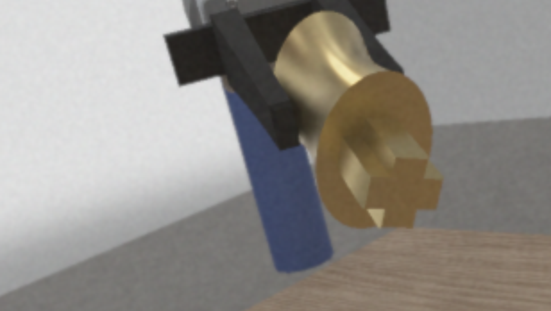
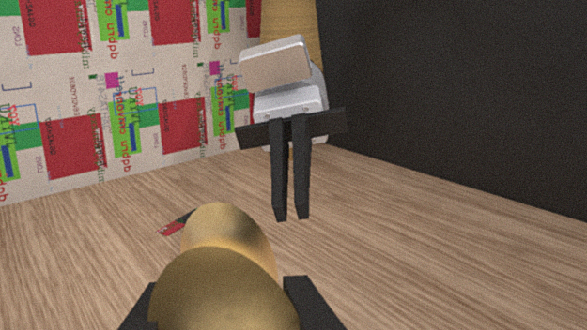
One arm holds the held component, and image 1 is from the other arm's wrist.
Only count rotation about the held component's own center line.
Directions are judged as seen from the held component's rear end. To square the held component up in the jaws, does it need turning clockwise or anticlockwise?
Clockwise
